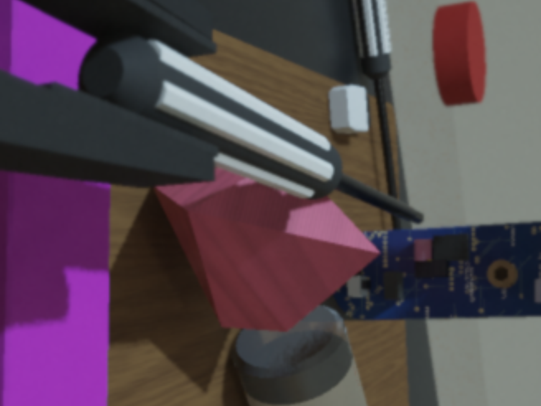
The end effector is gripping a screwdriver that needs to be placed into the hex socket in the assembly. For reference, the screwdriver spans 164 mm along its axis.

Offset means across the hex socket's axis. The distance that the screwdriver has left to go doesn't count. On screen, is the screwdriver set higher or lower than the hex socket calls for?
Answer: higher
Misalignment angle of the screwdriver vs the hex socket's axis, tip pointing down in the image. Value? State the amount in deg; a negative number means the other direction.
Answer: 0
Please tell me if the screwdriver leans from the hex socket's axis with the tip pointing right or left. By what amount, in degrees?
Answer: 0°
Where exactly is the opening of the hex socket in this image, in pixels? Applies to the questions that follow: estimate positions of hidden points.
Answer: (501, 273)
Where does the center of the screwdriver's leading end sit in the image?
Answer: (418, 218)
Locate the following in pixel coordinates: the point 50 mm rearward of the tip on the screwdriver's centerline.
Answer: (368, 194)
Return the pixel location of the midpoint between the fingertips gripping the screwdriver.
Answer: (181, 105)
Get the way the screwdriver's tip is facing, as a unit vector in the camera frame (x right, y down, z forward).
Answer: [0.39, -0.02, 0.92]
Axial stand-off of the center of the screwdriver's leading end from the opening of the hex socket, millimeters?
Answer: Can't tell exactly from nearly end-on: probably 0 to 17 mm. A look from the side would help.
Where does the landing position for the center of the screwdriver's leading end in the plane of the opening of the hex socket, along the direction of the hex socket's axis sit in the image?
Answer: (419, 218)
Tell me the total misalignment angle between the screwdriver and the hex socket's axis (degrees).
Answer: 0°
